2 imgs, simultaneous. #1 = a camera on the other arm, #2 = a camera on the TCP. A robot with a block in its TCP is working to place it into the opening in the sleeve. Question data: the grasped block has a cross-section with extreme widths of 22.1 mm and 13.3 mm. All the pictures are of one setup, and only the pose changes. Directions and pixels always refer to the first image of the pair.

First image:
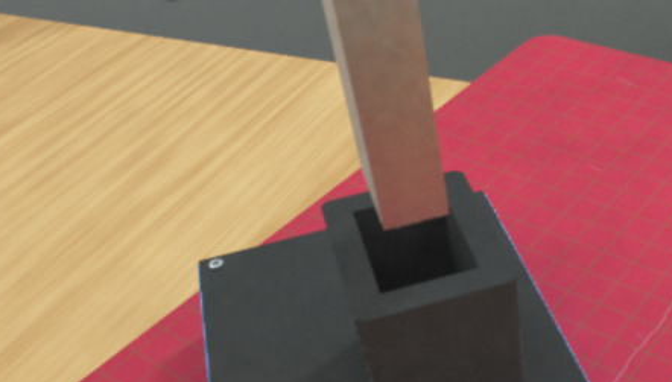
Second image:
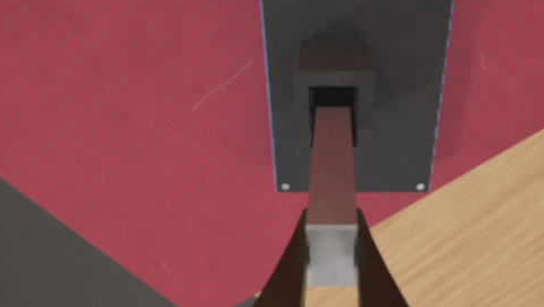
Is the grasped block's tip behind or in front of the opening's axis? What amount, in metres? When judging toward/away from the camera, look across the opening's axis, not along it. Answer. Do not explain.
0.0000 m
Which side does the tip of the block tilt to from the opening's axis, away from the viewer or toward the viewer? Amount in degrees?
0°
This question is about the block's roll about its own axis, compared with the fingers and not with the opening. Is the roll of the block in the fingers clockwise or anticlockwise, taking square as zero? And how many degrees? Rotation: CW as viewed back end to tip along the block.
0°
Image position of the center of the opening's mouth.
[413, 238]

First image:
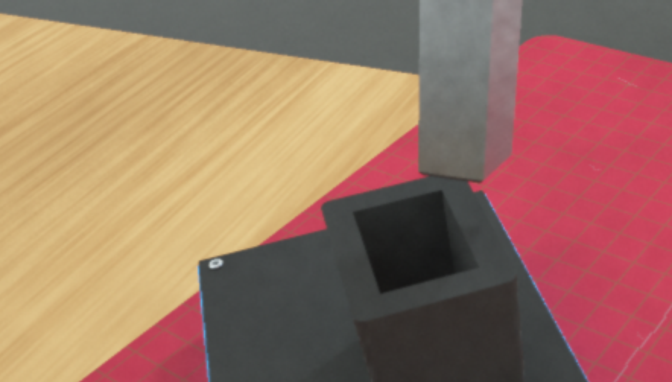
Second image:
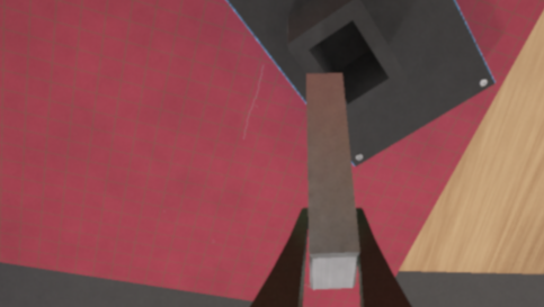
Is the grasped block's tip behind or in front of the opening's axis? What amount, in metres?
Behind, 0.0008 m
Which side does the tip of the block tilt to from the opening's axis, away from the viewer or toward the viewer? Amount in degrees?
Toward, 18°
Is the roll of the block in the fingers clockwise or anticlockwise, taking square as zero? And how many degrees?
Clockwise, 2°
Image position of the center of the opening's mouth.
[413, 238]
